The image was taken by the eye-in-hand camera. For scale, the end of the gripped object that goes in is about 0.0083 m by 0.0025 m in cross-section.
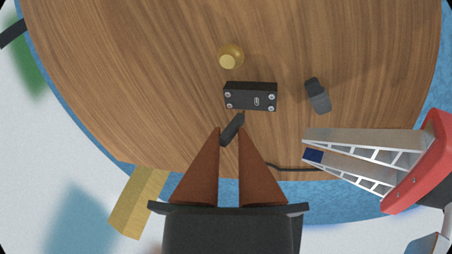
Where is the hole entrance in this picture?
(256,101)

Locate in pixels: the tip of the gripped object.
(244,113)

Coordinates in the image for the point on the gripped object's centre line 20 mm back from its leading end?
(234,126)

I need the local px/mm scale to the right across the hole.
1.0

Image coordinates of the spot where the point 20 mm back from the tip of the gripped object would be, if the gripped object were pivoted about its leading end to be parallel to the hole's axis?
(239,129)

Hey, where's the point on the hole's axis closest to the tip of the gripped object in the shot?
(253,118)

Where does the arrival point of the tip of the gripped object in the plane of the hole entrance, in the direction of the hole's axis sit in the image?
(248,97)

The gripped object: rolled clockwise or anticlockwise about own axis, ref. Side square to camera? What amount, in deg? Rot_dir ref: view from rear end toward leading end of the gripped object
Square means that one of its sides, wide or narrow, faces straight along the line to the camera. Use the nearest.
Can't tell exactly from this view: somewhere between 9° anticlockwise and 47° anticlockwise. I'd look again from closer, or from another side.

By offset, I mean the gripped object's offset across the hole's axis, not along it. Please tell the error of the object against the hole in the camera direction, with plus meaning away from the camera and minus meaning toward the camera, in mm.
-3 mm

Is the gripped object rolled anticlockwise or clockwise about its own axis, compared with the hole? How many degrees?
Hard to tell from this view: probably between 35° clockwise and 2° anticlockwise. A closer look or another angle would help.

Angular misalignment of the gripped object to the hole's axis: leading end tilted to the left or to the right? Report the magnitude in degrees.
15° right

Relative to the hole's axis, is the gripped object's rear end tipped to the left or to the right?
Left
